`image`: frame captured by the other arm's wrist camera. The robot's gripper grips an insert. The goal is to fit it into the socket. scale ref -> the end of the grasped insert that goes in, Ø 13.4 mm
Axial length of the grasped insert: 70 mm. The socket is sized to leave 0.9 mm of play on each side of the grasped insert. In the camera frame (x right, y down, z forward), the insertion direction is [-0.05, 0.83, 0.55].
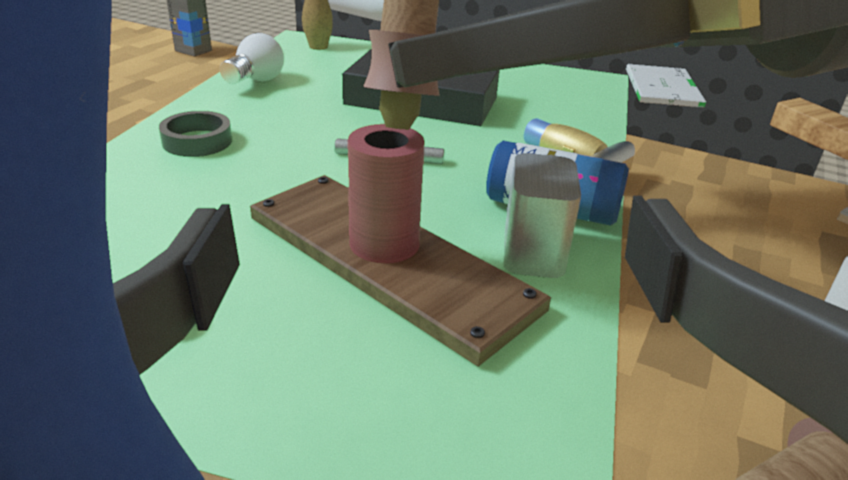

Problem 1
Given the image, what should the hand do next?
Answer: Tilt the insert's upper end 5° left and 19° closer to the camera, pivoting on its tip. Move the insert 0.37 cm left and 0.21 cm farther from the camera. Then slide it straight in.
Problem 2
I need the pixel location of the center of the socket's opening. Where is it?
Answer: [386, 139]
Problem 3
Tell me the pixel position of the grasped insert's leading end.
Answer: [397, 128]
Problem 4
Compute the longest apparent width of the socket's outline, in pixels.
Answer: 44 px
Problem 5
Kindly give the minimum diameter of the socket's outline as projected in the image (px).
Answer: 19 px
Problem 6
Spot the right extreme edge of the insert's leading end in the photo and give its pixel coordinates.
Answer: [409, 129]
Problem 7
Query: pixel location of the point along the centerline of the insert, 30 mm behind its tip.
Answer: [407, 34]
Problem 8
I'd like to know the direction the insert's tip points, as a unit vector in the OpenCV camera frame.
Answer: [-0.12, 0.96, 0.24]
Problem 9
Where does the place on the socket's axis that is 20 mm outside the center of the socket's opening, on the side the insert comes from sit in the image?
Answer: [387, 82]
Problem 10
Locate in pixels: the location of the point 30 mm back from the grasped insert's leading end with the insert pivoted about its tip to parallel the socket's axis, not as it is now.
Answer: [400, 38]
